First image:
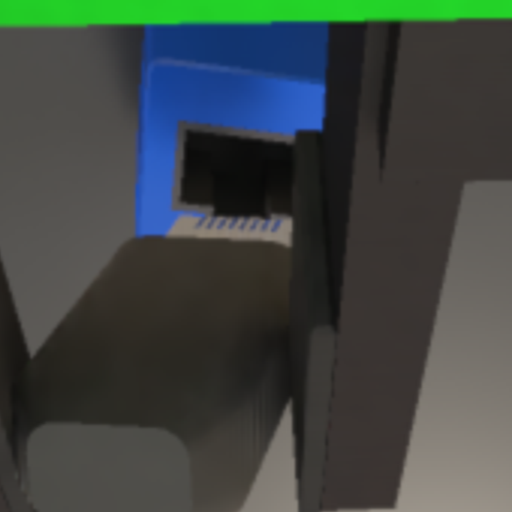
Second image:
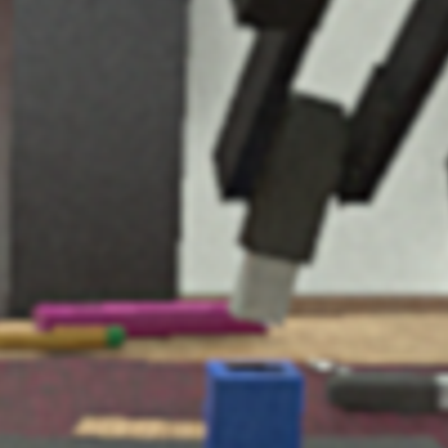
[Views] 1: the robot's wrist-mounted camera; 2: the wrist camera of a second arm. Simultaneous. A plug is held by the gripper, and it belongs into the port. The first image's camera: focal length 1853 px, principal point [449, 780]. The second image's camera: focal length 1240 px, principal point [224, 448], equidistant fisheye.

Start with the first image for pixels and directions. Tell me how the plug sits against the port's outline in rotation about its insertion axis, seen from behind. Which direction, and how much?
Counterclockwise, 9 degrees
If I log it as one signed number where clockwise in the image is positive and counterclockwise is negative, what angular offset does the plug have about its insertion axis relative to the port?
-9°
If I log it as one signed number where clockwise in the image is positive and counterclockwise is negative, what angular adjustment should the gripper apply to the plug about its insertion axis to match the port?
9°
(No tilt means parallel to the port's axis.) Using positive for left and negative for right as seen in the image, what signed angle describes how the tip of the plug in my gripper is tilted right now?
-12°
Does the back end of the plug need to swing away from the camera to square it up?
Yes
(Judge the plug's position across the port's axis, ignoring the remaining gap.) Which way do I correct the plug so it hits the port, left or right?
right
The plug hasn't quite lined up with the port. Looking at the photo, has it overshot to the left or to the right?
It has overshot to the left.
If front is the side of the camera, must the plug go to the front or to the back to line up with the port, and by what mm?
To the front, 3 mm.
